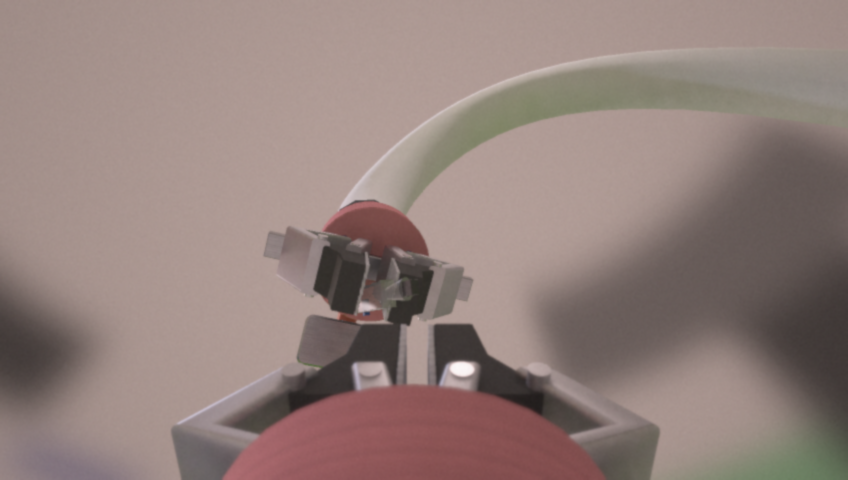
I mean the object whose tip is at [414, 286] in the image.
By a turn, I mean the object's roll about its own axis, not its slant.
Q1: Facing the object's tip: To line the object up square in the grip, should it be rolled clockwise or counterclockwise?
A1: clockwise
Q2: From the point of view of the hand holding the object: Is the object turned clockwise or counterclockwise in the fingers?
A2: clockwise
